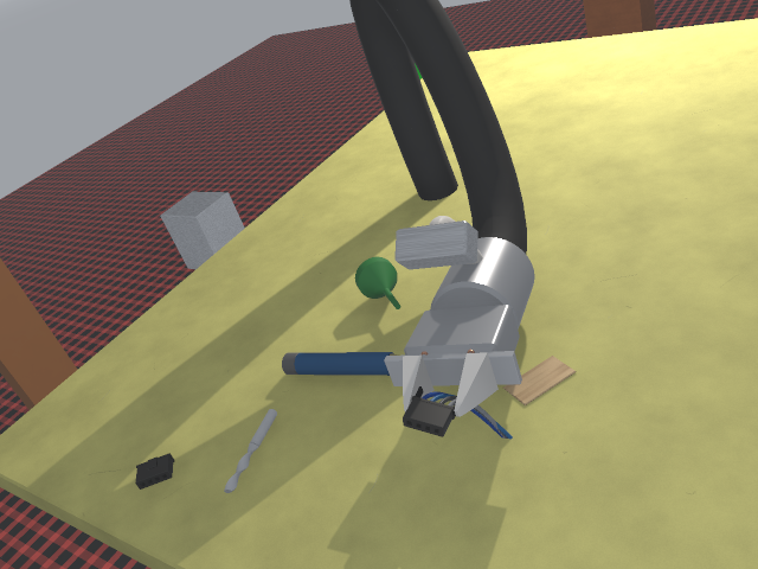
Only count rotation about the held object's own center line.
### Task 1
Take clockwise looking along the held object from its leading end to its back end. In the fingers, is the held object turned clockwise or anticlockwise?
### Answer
clockwise
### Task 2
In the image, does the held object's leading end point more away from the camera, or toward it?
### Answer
toward
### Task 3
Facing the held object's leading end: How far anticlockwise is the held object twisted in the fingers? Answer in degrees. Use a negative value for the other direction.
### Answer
-16.7
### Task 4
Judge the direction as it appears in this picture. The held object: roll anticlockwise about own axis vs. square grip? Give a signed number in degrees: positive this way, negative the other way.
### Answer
-16.7
